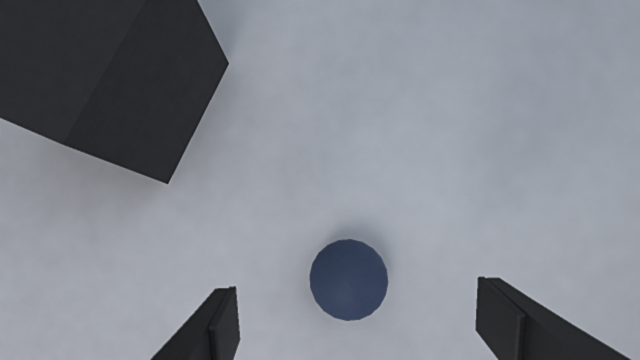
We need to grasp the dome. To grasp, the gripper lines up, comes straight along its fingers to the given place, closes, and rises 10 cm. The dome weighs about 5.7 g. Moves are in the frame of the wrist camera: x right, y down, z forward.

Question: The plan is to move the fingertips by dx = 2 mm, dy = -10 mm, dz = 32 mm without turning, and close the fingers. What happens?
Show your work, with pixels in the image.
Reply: Open fingertips: (264, 255) and (444, 248)
Their height above the table: 13 mm
Way in: clear.
The fingers overlap it by 7 mm from their tips.
They meet a corner or a slope.
That's too steep for friction to hold.
Answer: It slips out of the fingers as they lift.

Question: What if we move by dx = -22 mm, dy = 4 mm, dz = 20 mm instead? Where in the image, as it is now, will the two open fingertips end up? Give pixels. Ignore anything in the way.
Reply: (191, 303) and (389, 295)

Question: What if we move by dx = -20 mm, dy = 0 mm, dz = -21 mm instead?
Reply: (132, 346) and (430, 334)

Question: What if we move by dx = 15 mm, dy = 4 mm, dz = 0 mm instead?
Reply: (289, 326) and (526, 316)

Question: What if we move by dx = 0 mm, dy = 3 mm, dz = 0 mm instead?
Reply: (238, 321) and (475, 311)

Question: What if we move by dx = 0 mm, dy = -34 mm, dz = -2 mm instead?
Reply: (236, 200) and (479, 191)
